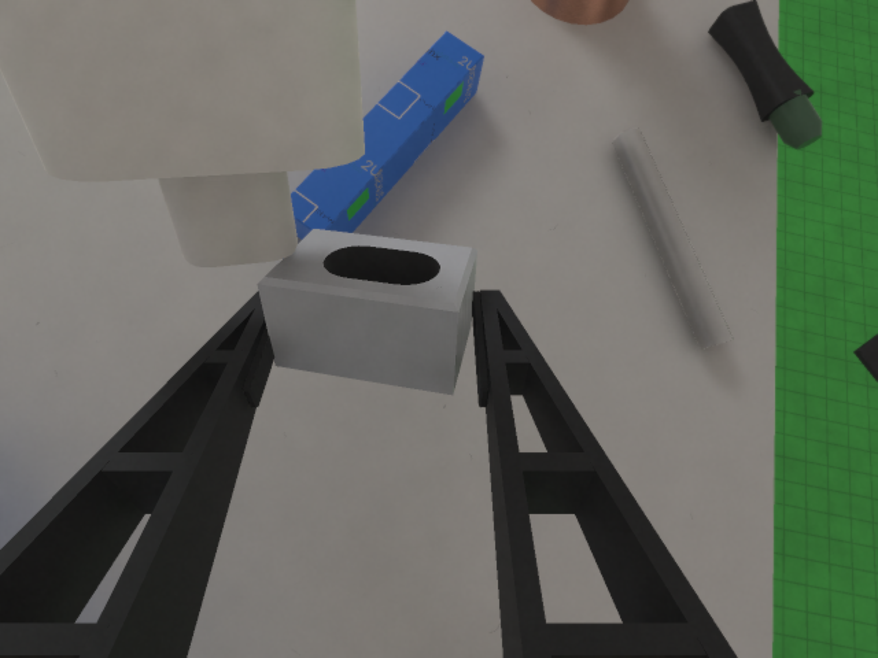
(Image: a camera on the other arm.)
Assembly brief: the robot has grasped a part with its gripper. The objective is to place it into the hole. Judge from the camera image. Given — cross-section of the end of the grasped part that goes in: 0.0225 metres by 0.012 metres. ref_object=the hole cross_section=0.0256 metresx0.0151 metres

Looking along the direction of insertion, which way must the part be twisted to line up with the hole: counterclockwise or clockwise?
clockwise

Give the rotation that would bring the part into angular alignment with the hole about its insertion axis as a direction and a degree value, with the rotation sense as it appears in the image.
clockwise 27.1 deg

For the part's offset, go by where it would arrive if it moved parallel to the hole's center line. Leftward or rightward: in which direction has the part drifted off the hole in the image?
Leftward

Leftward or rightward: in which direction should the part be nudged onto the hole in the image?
Rightward

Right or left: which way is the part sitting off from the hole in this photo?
left
